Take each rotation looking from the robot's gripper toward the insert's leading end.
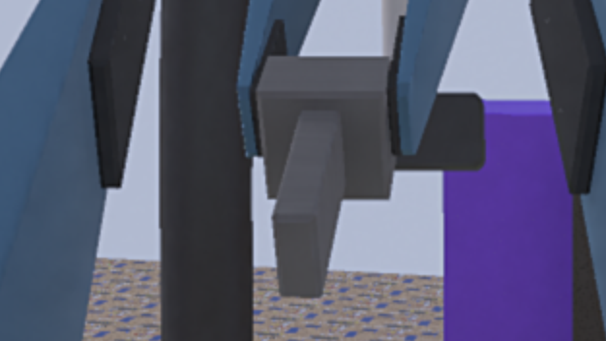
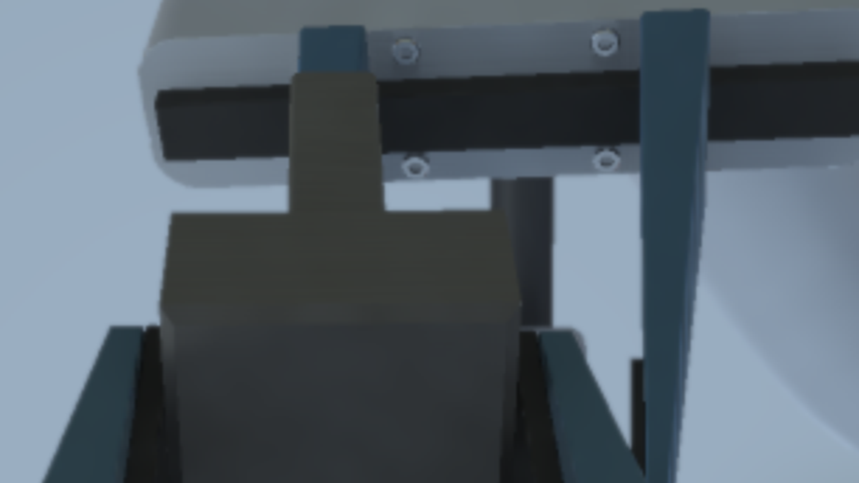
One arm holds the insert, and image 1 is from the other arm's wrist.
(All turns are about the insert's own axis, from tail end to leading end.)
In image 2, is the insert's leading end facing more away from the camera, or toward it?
away
